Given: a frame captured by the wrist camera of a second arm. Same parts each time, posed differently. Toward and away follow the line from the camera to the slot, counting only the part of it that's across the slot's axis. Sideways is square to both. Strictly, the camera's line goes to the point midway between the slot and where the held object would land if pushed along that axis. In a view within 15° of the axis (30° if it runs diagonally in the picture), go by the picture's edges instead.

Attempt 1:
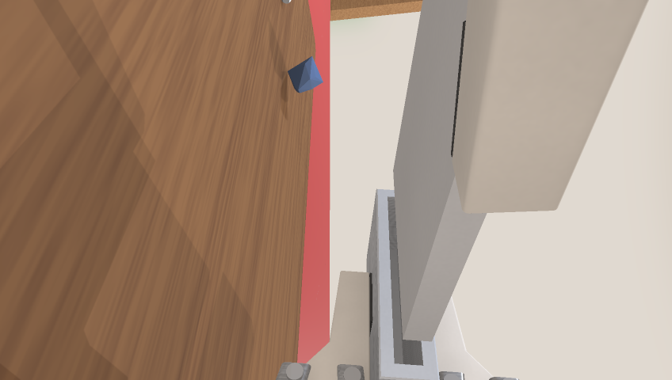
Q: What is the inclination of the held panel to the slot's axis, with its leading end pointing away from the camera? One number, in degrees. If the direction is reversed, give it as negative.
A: 0.0

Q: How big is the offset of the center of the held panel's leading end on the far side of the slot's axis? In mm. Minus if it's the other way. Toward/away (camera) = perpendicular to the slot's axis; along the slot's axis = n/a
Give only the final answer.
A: 0.0

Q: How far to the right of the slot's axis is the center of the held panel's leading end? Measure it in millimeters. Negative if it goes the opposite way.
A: 0.0

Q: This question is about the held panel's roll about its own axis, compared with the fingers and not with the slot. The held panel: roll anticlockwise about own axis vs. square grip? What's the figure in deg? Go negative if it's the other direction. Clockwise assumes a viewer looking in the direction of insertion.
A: 0.0

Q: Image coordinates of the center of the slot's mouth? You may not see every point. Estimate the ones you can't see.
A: [402, 267]

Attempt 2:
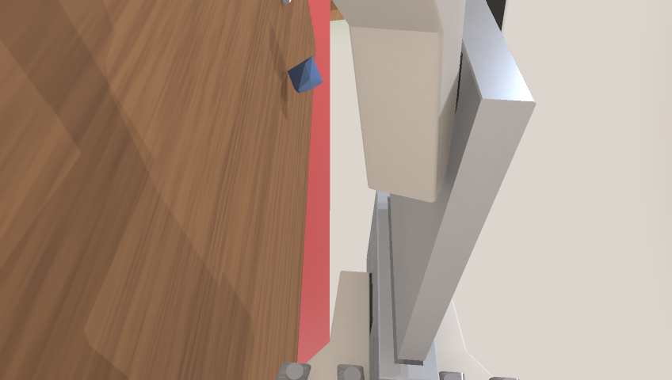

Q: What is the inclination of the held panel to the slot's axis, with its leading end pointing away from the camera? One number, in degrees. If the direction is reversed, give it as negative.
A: 0.0

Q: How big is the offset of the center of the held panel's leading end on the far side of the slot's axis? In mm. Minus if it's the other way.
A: -0.2

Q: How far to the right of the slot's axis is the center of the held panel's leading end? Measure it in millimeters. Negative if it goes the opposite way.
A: 0.2

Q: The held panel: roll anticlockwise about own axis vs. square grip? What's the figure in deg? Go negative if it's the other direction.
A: 21.7

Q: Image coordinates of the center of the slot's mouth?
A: [402, 267]

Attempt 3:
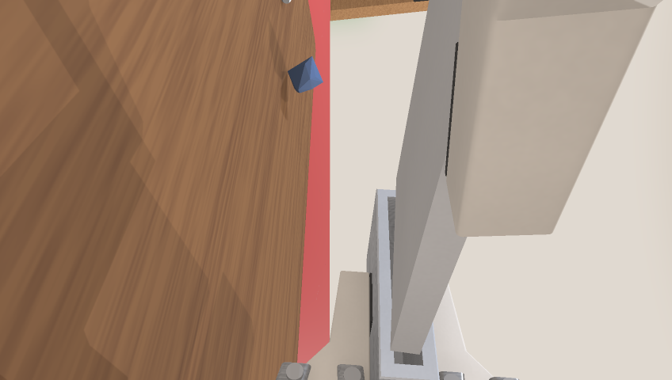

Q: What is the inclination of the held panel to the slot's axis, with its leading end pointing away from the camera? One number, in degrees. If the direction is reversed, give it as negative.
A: 0.0

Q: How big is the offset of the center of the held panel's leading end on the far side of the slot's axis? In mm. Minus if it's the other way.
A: -2.6

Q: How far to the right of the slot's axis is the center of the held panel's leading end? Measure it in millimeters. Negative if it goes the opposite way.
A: -0.2

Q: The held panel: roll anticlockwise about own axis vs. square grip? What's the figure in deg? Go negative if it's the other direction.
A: -3.9

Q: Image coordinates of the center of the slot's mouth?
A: [402, 267]

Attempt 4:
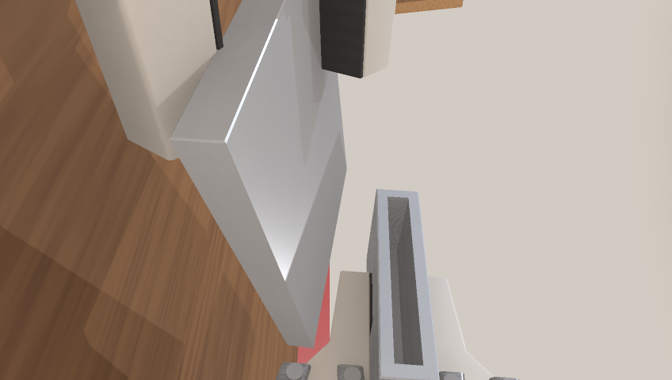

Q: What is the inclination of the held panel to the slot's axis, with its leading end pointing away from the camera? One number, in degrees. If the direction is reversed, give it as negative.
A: 9.1

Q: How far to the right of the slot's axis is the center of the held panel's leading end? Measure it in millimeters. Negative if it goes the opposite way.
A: -23.4

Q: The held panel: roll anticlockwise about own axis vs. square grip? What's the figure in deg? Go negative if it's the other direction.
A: 29.5

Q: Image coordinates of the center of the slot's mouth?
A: [402, 267]

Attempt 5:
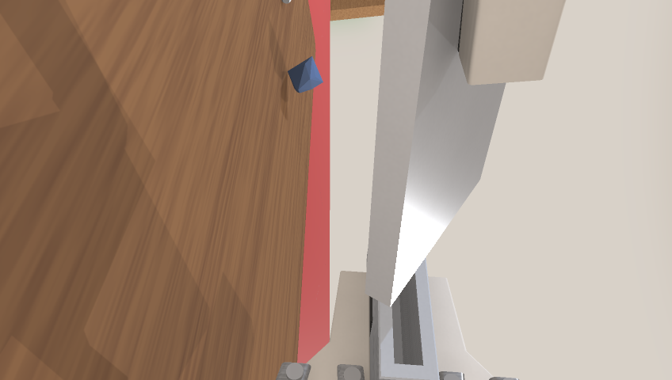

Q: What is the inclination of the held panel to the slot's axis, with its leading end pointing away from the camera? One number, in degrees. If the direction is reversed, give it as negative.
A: -5.5

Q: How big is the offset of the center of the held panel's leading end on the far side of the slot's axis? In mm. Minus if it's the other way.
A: 2.7

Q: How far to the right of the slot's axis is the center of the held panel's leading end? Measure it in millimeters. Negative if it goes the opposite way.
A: 4.6

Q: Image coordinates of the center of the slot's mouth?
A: [402, 267]

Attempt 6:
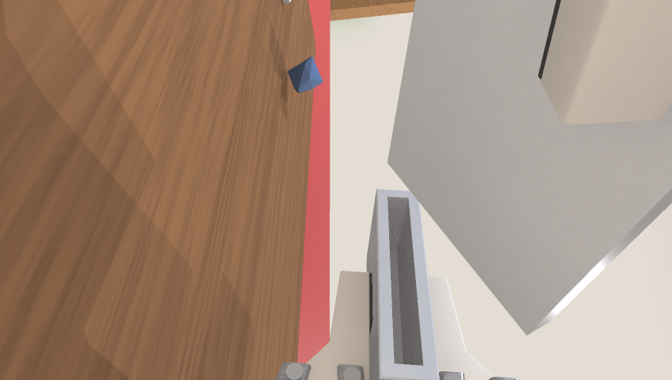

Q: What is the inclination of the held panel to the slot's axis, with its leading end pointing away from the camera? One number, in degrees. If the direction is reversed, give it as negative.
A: 4.7

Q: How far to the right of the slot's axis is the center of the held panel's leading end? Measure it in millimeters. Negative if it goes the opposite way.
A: 10.7

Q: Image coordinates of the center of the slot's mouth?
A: [402, 267]

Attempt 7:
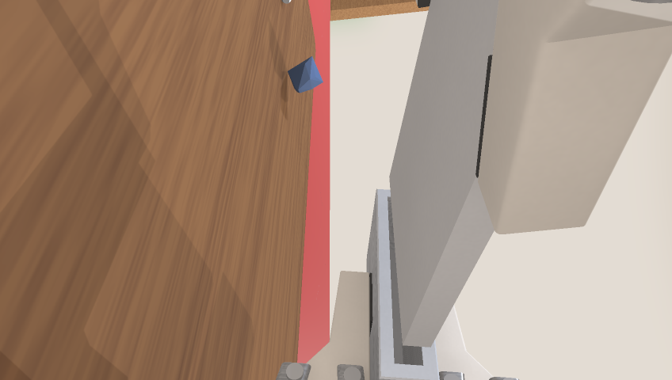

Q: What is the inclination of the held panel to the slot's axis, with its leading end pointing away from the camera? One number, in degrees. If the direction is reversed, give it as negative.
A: -0.9

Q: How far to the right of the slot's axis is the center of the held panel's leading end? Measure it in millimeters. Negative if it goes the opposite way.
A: -0.3

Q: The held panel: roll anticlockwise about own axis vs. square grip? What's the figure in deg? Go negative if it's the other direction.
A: -2.2

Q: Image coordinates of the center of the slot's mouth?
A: [402, 267]

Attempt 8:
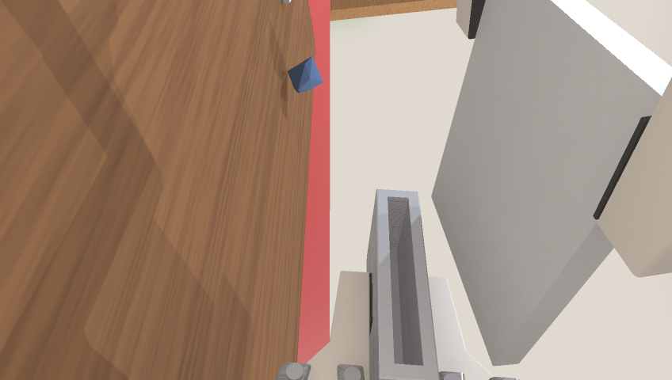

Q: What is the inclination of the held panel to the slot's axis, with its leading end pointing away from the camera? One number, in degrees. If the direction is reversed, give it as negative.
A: 0.0

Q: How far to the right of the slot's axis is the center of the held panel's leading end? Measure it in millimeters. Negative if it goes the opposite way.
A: 16.8

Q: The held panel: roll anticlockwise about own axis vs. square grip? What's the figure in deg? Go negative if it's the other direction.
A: 0.0

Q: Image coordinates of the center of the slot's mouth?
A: [402, 267]
